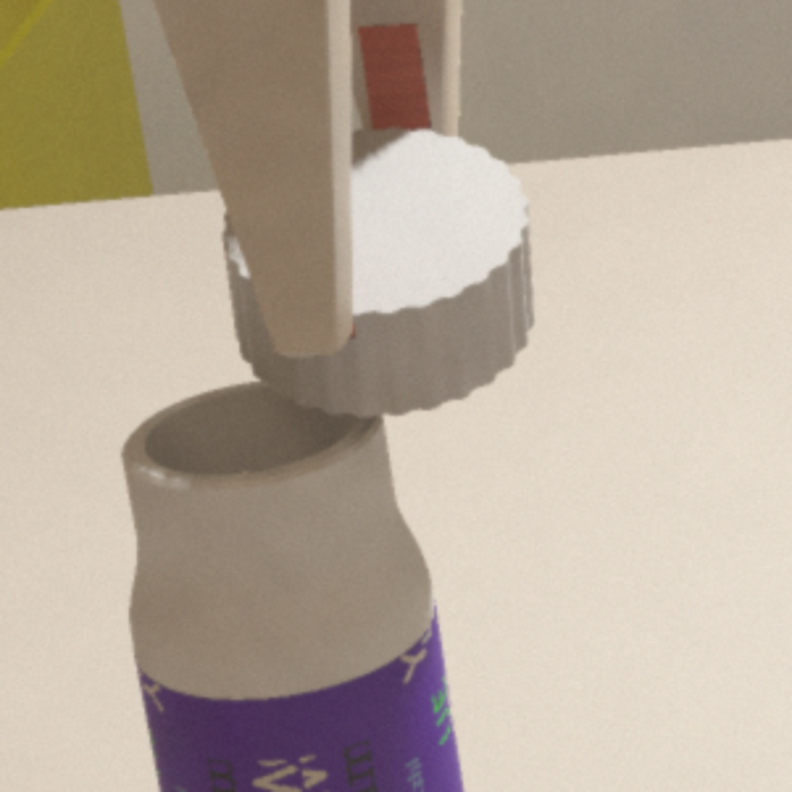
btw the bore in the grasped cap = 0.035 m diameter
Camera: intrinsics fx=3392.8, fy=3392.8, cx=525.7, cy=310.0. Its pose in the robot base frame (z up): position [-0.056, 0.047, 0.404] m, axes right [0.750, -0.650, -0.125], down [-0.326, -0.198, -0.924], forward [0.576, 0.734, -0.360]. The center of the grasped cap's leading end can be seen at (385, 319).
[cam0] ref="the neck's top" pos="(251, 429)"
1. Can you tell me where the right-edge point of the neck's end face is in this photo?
(376, 408)
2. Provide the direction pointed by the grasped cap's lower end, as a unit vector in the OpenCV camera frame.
[0.05, 0.78, 0.63]
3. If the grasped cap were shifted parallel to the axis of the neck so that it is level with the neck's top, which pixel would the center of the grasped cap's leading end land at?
(395, 381)
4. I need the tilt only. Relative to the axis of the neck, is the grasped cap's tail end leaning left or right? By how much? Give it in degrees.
right, 1.9°
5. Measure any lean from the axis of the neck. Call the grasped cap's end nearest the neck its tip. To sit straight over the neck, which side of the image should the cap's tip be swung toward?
Right
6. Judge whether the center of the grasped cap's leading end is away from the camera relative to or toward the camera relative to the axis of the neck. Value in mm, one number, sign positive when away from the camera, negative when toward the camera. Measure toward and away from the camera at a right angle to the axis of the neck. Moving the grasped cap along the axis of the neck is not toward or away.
+8
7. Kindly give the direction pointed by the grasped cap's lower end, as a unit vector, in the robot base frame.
[0.15, 0.27, -0.95]
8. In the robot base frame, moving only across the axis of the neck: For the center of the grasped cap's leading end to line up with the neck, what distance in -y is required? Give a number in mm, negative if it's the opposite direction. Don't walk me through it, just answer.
-4
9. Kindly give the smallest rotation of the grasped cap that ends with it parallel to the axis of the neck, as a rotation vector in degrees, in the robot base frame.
[-16, 9, 0]
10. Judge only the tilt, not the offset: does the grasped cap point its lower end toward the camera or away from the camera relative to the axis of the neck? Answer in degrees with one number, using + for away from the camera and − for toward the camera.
+17.9
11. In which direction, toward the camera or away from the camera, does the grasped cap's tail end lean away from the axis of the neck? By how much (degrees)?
toward, 17.9°
